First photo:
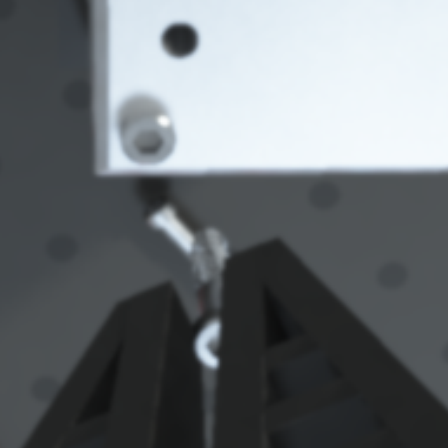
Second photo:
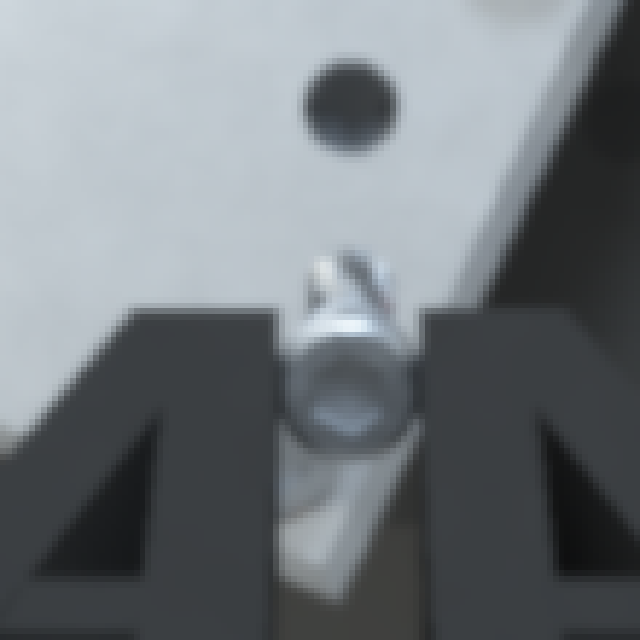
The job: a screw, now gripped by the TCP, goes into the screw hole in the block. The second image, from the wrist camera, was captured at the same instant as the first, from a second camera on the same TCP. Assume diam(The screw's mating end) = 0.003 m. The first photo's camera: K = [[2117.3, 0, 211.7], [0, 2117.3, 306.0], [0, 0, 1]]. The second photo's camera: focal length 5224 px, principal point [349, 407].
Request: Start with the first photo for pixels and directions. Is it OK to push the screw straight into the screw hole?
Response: Yes. It's lined up and straight, so slide it straight in.

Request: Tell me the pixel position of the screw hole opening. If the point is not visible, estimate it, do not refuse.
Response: [179, 40]

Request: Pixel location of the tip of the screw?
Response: [208, 244]

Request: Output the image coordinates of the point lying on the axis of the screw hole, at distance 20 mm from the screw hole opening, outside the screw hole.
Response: [191, 125]

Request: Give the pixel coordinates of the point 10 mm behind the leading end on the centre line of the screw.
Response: [216, 302]

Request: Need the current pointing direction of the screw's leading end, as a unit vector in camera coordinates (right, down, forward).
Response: [-0.07, -0.50, 0.86]

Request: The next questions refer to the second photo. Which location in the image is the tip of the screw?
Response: [351, 289]

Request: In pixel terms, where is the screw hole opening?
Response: [350, 107]

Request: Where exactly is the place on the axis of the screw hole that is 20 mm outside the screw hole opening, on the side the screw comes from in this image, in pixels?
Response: [350, 183]

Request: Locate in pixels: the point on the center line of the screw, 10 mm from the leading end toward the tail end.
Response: [349, 348]

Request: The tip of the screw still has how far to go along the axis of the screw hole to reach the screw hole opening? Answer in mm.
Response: 43.1 mm

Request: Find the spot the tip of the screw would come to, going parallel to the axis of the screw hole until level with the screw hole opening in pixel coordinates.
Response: [350, 105]

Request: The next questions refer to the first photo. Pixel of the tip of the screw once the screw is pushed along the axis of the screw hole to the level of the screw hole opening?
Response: [180, 41]
